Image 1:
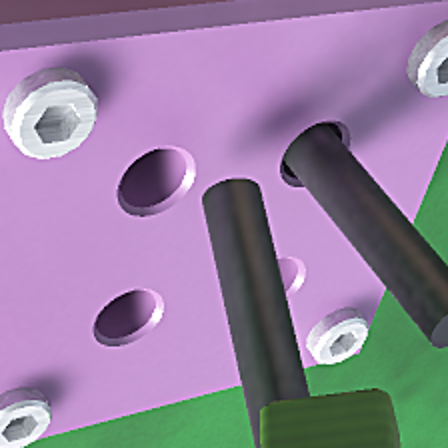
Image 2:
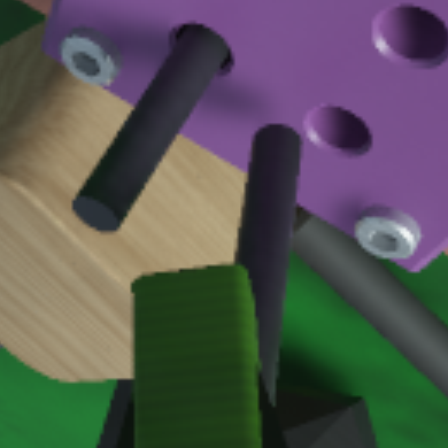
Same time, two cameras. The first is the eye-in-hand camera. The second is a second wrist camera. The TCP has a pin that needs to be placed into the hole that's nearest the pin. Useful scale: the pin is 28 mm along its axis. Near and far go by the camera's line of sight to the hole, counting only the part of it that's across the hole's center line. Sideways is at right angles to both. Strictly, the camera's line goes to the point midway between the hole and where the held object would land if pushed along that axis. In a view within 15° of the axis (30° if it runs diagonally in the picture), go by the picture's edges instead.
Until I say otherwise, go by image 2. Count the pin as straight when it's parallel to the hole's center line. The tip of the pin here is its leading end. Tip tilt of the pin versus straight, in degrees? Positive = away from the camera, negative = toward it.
+15°

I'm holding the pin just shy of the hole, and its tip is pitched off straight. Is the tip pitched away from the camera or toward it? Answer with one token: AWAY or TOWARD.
AWAY

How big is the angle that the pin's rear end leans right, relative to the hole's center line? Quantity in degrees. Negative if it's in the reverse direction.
15

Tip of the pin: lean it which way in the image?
Right
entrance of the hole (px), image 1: [156, 182]
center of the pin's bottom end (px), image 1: [231, 195]
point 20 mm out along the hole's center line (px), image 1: [297, 381]
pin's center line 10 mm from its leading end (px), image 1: [259, 319]
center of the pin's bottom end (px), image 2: [277, 143]
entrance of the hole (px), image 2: [337, 132]
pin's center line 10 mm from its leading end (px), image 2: [266, 226]
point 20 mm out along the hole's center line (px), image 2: [239, 314]
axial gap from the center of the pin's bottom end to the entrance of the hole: 4 mm
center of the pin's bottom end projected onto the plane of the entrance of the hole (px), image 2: [294, 113]
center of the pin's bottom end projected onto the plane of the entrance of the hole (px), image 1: [207, 164]

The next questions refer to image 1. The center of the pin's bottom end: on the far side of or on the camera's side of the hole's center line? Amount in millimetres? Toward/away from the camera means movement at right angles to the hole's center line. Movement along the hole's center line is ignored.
2 mm to the far side

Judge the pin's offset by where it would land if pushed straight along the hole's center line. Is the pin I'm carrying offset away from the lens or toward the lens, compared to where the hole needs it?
It's offset away from the lens.

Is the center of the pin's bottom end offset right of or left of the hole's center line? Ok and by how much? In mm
4 mm right
